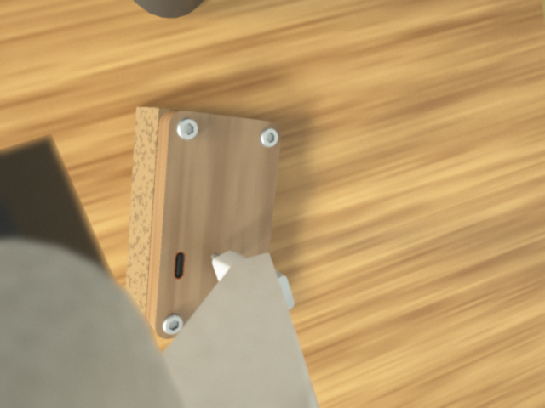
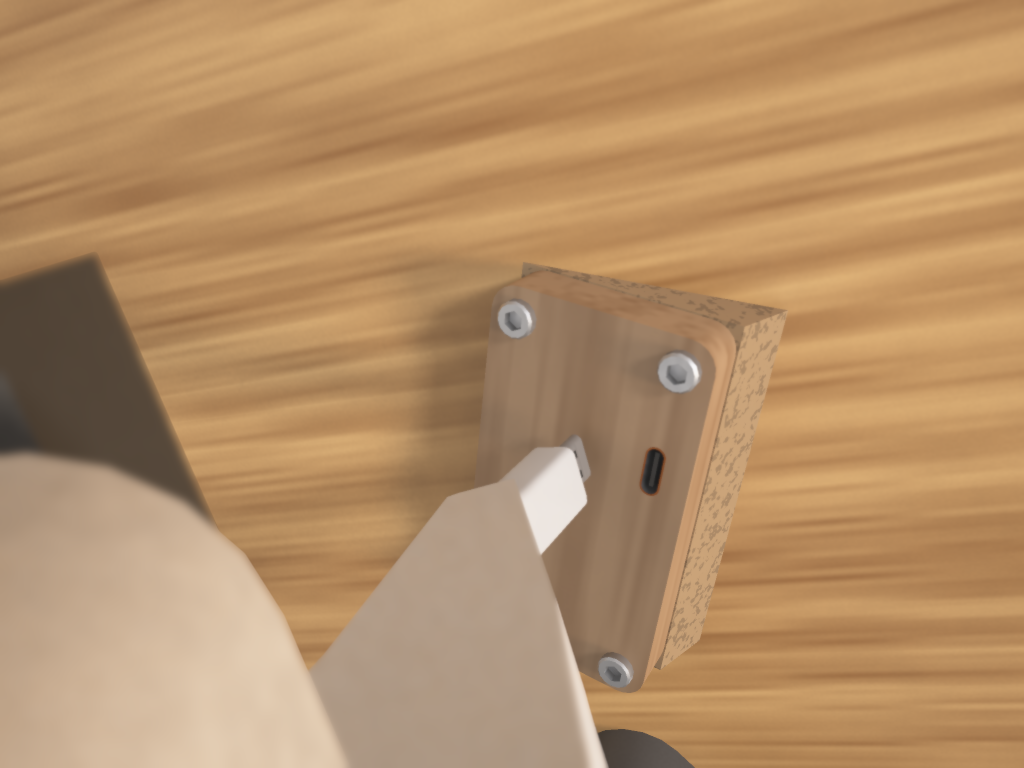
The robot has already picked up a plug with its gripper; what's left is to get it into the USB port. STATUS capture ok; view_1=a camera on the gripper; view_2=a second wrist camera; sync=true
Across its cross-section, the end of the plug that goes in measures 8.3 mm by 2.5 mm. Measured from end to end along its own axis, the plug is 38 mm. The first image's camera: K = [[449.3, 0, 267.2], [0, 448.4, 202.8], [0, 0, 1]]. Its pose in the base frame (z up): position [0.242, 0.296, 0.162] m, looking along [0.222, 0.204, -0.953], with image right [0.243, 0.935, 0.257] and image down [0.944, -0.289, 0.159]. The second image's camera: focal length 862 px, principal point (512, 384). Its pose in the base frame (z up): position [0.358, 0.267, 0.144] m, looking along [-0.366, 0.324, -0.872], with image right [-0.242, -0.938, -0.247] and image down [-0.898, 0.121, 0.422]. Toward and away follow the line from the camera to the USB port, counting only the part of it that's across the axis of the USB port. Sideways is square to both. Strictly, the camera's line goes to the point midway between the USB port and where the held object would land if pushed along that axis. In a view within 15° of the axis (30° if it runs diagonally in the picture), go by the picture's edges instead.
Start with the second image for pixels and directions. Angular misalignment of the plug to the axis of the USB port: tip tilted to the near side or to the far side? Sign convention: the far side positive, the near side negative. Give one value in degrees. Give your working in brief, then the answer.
If it were straight, the plug would be seen about 37° from end-on
It's seen about 40° from end-on
Its back end leans 40 - 37 = 3° to the far side, so its tip points to the near side
Answer: -3

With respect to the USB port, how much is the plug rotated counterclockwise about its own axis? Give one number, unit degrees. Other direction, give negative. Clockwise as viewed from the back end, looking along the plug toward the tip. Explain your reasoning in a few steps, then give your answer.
Across its tip, its midline runs from (574, 434) to (586, 476)
Matched to the USB port, that would run from (583, 435) to (577, 474)
So it's rolled about 24° counterclockwise
Answer: 24

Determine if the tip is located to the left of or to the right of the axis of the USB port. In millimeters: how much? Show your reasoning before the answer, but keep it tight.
Tip at (580, 455), USB port at (652, 471)
Gap along the axis ≈ 2.4 mm
Pushed straight in, it lands at (586, 449)
Its miss has a component of 62.6 px left
Scale that way ≈ 5.96 px/mm
Offset = 62.6 / 5.96 = 10.5 mm
Answer: left, 10.5 mm
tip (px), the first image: (217, 263)
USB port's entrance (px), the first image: (179, 265)
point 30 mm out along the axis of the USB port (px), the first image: (218, 297)
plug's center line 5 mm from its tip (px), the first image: (223, 267)
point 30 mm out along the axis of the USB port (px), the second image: (571, 564)
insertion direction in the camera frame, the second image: [0.50, -0.35, 0.79]
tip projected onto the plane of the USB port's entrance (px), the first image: (214, 261)
